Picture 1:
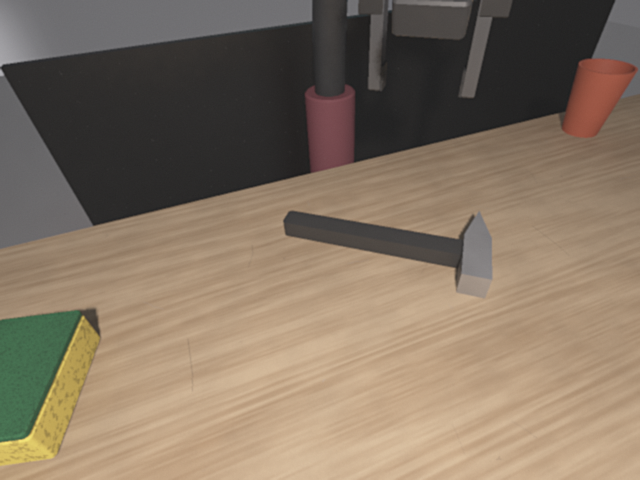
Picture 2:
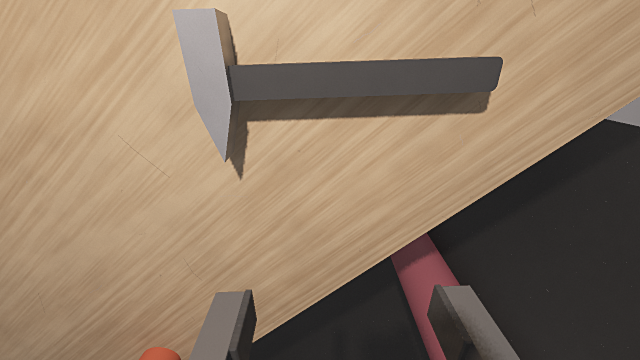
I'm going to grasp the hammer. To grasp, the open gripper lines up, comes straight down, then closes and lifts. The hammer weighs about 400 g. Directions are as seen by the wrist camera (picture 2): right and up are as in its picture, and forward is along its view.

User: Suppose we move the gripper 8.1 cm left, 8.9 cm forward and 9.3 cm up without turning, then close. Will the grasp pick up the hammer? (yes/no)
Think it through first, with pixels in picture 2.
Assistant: Open fingertips: (174, 118) and (268, 117)
Their height above the table: 1.3 cm
Way in: clear.
The fingers overlap it by 1.2 cm from their tips.
Width at the pads: 2.2 cm
Once gripped, the pads press on it about 15° from head-on.
Weight: about 400 g
Center of mass: (231, 78), 2.9 cm horizontally from the middle of where it's gripped
The pads can hold that.
Answer: yes

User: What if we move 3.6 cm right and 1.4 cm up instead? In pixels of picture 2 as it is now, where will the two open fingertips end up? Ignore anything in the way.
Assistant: (349, 267) and (523, 263)

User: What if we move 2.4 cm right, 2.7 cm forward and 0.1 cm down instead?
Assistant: (317, 281) and (455, 277)

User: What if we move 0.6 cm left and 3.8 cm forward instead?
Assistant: (261, 270) and (389, 267)

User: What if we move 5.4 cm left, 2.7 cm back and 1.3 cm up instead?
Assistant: (38, 302) and (280, 296)

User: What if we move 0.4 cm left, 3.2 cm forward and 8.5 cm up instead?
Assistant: (263, 107) and (395, 106)

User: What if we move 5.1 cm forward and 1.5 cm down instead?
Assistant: (277, 287) and (392, 284)

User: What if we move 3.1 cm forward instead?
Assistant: (270, 274) and (403, 271)
